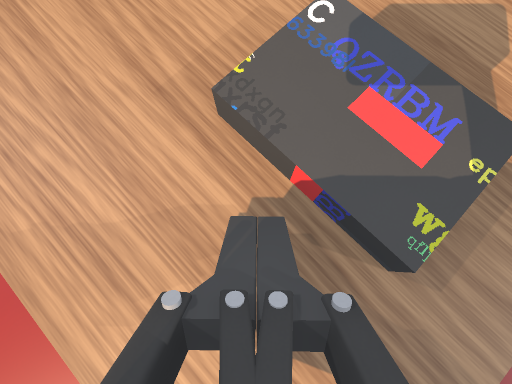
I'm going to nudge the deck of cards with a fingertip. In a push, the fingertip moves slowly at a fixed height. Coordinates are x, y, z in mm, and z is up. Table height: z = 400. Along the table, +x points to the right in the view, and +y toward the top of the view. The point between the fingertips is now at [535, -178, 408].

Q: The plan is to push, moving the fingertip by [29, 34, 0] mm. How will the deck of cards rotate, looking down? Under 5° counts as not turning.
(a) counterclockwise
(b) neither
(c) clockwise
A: b

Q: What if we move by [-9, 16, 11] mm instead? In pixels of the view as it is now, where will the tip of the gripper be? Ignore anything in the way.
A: [231, 178]

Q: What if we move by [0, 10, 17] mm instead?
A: [257, 192]

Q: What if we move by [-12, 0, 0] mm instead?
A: [224, 230]

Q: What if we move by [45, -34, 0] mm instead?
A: [390, 329]
